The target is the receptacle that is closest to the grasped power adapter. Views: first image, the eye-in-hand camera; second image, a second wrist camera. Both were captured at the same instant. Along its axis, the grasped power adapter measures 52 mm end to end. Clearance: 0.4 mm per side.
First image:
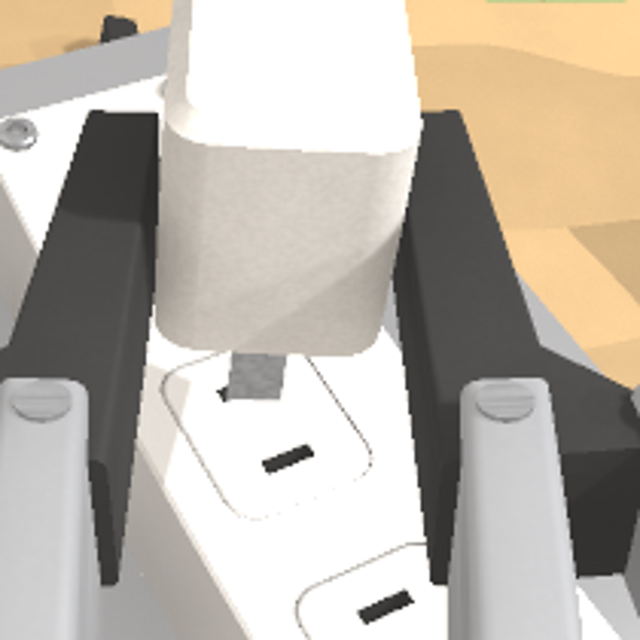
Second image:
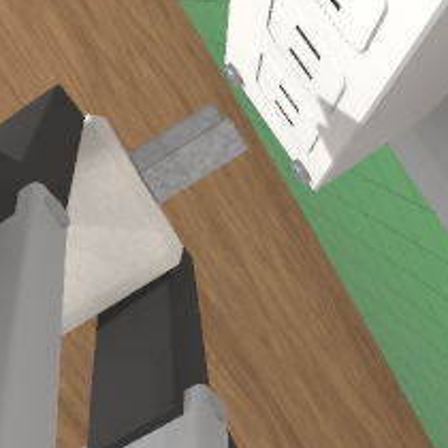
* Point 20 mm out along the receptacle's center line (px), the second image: (211, 113)
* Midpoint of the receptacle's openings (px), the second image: (304, 53)
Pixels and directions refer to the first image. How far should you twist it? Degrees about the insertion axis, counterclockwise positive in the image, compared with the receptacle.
+28
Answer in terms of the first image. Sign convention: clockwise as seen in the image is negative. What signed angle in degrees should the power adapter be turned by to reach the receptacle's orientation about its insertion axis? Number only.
28
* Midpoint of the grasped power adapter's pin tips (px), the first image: (253, 356)
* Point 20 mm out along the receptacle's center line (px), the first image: (278, 337)
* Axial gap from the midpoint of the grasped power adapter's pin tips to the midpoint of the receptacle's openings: 18 mm
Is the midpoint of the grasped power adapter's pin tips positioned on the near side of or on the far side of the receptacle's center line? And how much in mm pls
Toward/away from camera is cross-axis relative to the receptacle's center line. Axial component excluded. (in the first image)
2 mm to the near side
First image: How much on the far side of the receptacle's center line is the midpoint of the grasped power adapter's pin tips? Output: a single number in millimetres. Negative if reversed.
-2
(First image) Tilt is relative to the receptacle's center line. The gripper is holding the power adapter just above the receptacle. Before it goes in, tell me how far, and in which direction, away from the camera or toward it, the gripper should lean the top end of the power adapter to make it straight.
4 degrees, toward the camera
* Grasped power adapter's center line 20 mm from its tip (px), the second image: (132, 184)
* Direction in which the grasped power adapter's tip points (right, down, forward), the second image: [0.85, -0.53, -0.01]
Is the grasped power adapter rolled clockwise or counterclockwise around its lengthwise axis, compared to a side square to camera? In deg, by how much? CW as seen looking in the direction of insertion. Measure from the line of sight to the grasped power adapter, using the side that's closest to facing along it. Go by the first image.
5° counterclockwise
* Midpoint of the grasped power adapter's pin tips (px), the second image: (230, 123)
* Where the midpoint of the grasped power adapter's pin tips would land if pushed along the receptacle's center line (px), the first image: (243, 433)
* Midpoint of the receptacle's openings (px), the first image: (265, 422)
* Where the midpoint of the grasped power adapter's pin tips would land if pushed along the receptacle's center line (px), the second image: (315, 68)
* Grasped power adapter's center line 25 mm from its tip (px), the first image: (270, 216)
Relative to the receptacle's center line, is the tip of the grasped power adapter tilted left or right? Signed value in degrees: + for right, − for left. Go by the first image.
0
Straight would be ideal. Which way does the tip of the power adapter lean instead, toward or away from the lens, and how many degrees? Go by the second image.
Toward the lens, 4°
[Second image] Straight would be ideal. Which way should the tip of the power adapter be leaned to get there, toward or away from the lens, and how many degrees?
Away from the lens, 4°
